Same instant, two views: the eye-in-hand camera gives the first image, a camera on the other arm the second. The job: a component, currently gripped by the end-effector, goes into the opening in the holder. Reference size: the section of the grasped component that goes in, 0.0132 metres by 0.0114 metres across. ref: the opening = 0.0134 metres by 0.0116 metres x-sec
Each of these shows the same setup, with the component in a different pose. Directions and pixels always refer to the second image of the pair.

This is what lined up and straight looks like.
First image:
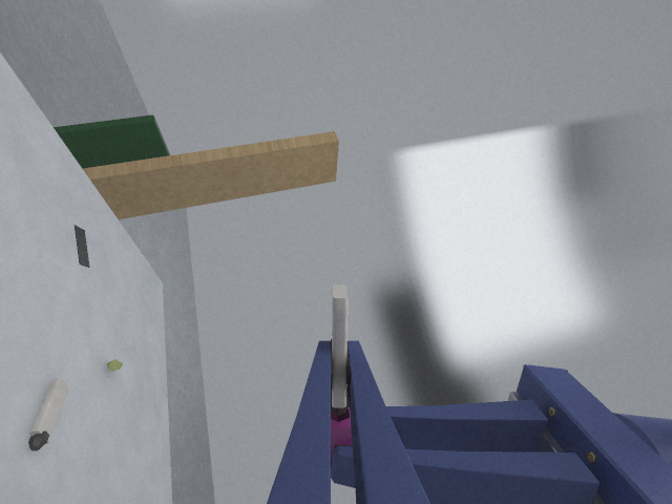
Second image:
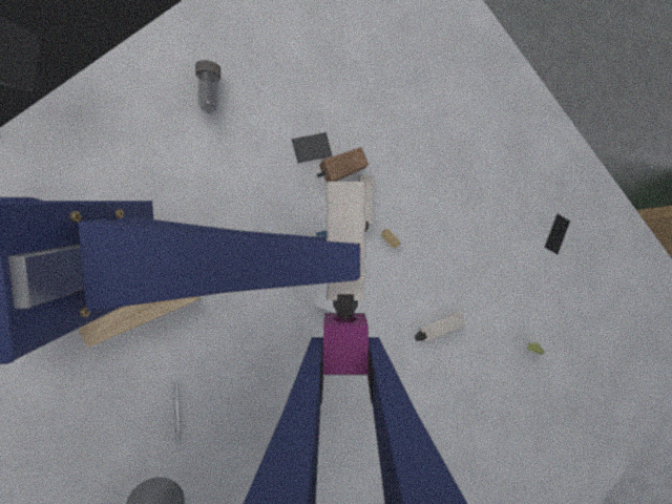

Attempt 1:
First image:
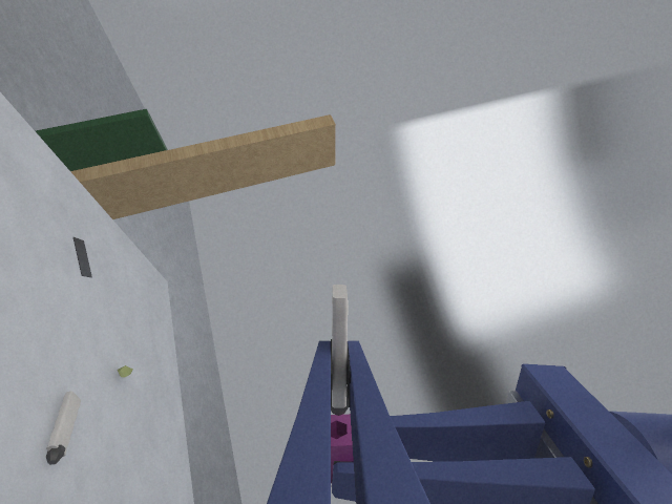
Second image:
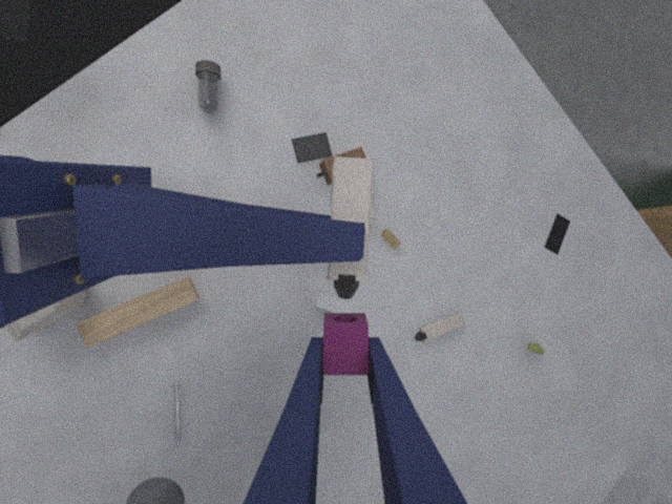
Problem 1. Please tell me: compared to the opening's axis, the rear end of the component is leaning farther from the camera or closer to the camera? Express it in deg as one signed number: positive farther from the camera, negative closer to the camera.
-3
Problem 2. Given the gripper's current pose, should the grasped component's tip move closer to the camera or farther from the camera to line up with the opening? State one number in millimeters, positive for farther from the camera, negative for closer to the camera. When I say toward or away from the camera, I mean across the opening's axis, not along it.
1.8
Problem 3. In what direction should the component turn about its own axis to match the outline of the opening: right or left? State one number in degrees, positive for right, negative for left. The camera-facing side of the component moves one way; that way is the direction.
0
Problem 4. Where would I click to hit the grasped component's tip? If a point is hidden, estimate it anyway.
(345, 297)
